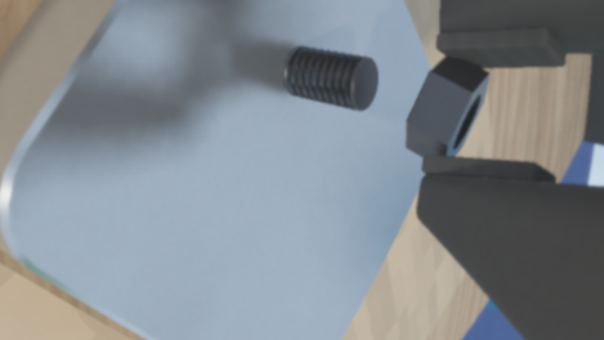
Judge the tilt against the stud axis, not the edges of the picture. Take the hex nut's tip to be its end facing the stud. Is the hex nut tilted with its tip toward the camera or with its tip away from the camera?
It's tilted 10° with its tip toward the camera.
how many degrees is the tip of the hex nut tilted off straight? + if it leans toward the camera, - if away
+10°
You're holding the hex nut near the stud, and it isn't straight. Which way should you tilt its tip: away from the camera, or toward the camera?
away
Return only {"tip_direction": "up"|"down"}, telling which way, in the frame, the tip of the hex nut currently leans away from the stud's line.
{"tip_direction": "up"}
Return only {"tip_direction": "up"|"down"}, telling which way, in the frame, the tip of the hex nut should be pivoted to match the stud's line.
{"tip_direction": "down"}
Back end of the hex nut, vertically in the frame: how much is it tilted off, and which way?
15°, down
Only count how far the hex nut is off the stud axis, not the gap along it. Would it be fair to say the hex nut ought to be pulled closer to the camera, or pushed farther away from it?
pulled
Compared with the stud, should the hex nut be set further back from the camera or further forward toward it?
Further forward
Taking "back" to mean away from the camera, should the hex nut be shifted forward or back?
forward
